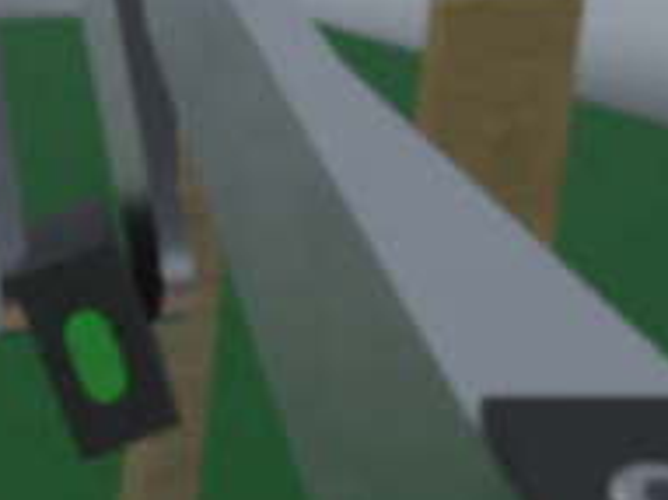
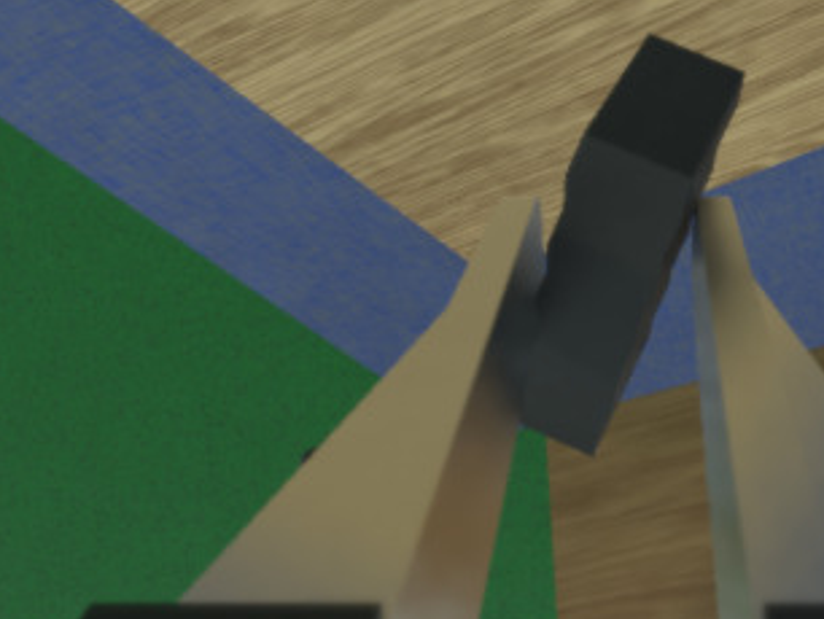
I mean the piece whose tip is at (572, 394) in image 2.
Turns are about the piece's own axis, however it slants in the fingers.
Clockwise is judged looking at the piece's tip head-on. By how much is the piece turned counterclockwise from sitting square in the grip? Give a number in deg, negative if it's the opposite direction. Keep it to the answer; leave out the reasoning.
19
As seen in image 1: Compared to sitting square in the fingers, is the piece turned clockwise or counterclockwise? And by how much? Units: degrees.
counterclockwise, 19°
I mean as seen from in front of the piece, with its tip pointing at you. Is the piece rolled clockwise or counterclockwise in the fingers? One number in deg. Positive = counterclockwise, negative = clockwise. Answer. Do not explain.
19
